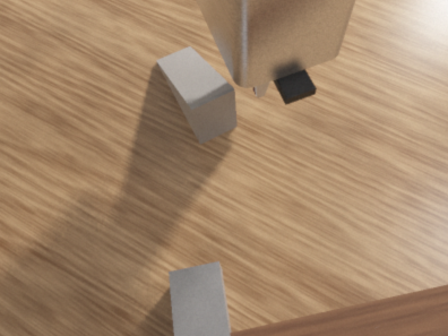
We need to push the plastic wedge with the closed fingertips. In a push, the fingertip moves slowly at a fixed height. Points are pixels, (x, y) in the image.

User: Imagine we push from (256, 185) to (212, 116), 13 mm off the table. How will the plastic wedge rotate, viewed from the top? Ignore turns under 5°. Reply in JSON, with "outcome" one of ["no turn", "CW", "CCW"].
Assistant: {"outcome": "no turn"}
